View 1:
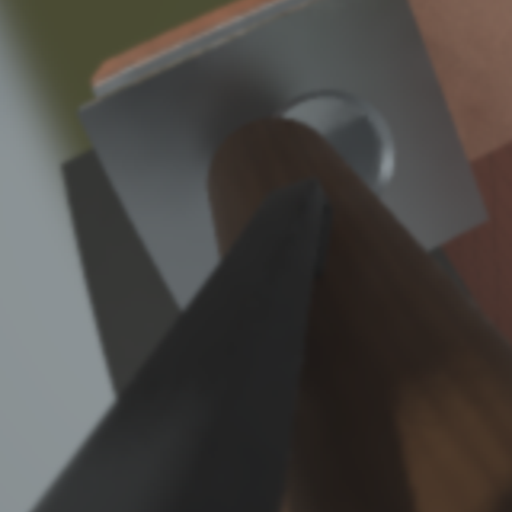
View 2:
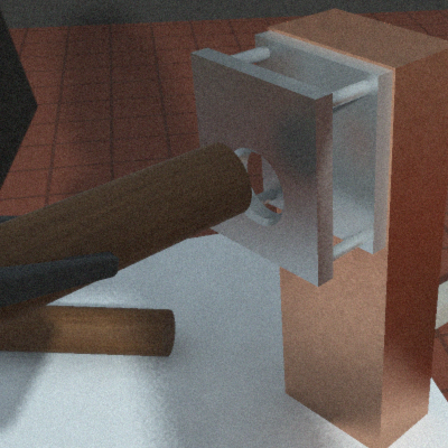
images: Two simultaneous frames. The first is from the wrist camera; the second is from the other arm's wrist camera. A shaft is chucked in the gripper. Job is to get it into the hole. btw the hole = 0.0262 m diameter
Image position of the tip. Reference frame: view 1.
(274, 183)

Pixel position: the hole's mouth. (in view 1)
(326, 160)

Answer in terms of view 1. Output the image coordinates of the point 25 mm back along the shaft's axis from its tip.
(297, 230)

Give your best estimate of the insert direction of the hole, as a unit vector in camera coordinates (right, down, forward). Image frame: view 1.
[-0.28, -0.22, 0.93]

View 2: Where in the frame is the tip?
(226, 178)

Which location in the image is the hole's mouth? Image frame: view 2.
(255, 187)

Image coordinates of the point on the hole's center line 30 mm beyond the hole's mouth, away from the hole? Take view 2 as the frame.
(188, 217)

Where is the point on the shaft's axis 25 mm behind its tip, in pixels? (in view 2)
(165, 204)

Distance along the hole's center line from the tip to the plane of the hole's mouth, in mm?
17.0 mm

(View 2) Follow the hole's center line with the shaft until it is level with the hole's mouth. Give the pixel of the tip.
(264, 162)

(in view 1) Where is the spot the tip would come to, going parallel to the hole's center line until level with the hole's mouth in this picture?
(264, 160)

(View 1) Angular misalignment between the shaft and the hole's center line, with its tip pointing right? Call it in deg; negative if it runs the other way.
0

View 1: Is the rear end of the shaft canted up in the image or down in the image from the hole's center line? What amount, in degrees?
0 degrees

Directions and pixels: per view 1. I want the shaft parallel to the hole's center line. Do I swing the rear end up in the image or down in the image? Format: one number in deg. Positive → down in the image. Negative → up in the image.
0

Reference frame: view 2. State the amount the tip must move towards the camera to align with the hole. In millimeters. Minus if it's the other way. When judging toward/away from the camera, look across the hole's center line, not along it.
-11.4

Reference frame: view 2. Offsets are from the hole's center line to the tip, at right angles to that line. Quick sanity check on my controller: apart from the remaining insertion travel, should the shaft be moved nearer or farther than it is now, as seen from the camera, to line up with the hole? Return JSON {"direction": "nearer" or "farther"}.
{"direction": "farther"}
